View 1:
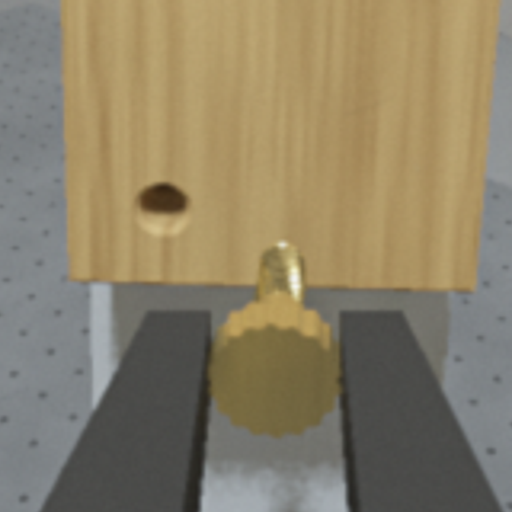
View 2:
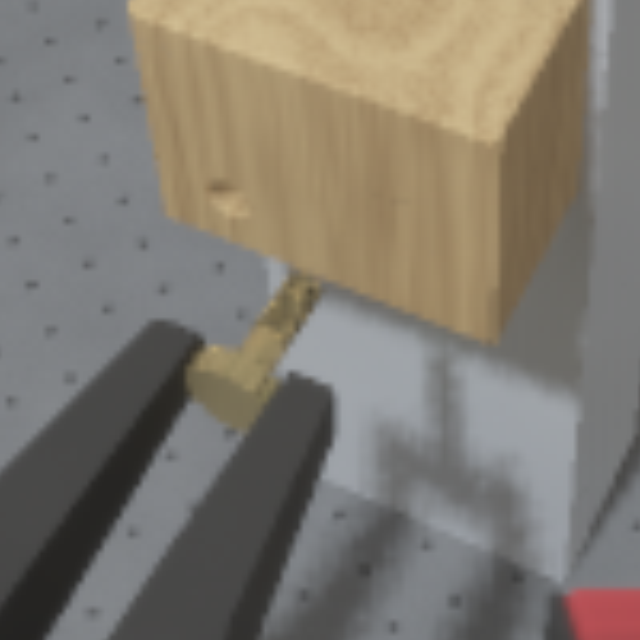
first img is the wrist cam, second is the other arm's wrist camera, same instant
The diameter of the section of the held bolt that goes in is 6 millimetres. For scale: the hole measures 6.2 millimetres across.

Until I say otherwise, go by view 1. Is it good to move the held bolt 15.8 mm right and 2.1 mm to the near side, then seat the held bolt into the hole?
No. That move goes the wrong way. Move the held bolt 15.8 mm left and 2.1 mm to the near side. Then guide it straight in.
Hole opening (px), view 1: [163, 209]
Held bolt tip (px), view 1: [282, 262]
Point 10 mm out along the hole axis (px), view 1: [154, 252]
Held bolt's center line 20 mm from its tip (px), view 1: [274, 370]
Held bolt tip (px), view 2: [306, 283]
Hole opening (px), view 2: [228, 199]
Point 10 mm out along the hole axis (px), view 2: [195, 251]
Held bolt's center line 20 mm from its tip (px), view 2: [235, 392]
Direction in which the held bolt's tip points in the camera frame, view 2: [0.51, -0.69, 0.51]
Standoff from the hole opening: 6.3 mm
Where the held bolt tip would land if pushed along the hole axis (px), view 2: [326, 250]
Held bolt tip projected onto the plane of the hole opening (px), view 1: [282, 235]
